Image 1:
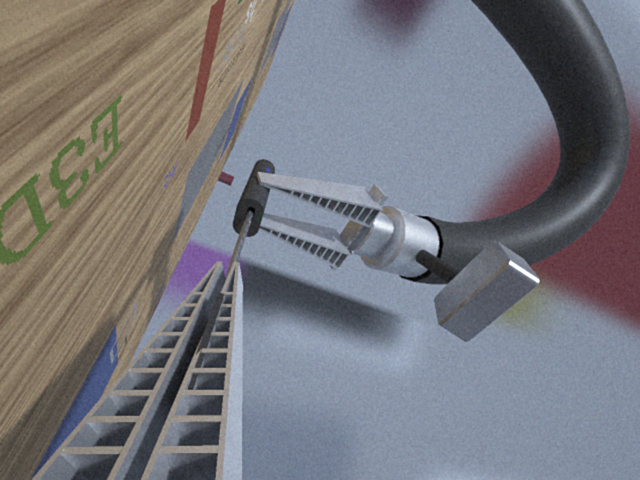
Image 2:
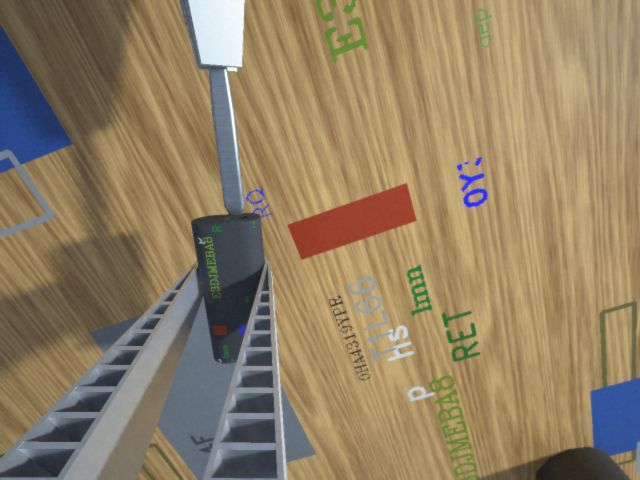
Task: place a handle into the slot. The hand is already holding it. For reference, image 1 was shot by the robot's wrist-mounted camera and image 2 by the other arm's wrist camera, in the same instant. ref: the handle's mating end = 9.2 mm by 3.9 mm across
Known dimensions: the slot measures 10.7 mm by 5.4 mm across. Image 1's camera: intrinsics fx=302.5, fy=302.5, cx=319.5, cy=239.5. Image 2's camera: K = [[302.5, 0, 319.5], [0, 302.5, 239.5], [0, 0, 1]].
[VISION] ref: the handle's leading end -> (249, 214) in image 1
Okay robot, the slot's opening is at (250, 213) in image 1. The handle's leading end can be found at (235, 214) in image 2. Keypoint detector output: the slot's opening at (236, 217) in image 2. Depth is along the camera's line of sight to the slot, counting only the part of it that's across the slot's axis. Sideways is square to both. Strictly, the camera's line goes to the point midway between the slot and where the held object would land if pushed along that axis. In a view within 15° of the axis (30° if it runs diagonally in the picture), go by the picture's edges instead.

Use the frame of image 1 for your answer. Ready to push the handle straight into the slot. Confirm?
Yes. It's lined up and straight, so guide it straight in.
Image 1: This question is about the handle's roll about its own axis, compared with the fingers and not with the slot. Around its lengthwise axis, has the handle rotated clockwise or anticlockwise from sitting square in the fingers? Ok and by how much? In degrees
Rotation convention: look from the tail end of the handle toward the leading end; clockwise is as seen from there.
19 deg clockwise
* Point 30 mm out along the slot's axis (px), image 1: (241, 238)
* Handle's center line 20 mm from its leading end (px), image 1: (244, 231)
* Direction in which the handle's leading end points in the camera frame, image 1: [-0.02, -0.57, 0.82]
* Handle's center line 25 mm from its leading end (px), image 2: (228, 158)
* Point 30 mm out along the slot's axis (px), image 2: (228, 150)
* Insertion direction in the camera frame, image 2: [0.03, 0.95, 0.31]
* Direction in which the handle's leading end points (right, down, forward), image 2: [0.03, 0.95, 0.31]
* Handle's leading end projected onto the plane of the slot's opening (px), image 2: (236, 217)
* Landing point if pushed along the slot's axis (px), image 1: (250, 213)
